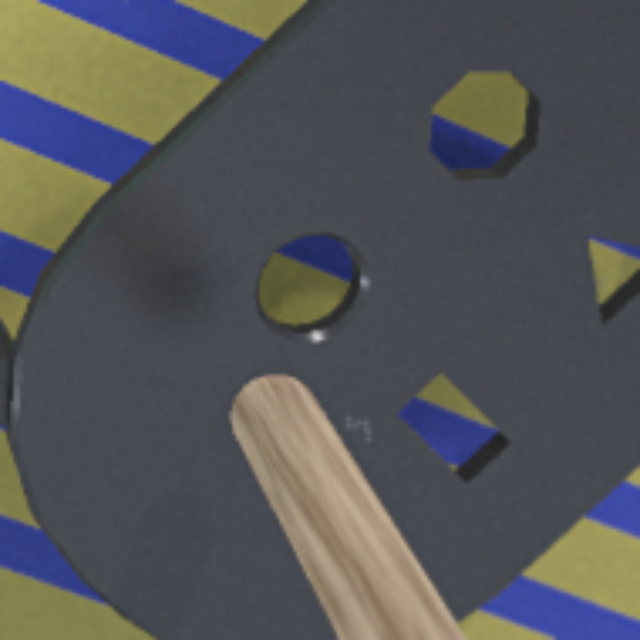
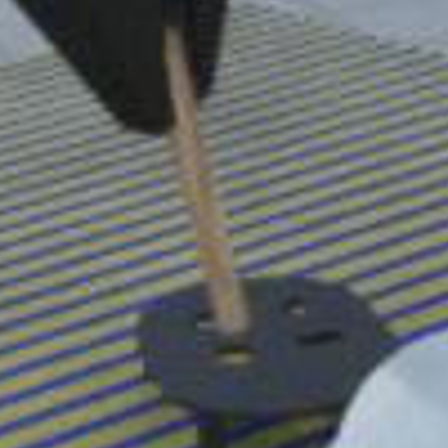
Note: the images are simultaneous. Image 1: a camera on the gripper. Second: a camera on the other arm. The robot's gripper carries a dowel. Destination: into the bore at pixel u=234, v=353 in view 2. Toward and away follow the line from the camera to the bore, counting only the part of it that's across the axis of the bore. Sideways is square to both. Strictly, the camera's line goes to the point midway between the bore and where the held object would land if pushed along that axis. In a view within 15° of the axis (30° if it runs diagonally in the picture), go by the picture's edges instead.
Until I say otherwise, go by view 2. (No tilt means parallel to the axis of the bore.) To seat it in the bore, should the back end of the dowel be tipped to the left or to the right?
right

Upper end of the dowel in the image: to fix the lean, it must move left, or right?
right

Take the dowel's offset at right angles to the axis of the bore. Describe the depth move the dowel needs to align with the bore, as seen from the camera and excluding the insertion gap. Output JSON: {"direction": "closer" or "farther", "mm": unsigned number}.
{"direction": "farther", "mm": 7.2}

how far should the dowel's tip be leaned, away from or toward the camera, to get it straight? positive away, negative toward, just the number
-4.6°

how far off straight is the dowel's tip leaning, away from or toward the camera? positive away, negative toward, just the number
+4.6°

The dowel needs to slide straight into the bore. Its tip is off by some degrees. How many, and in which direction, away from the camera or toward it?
4.6 degrees, away from the camera.
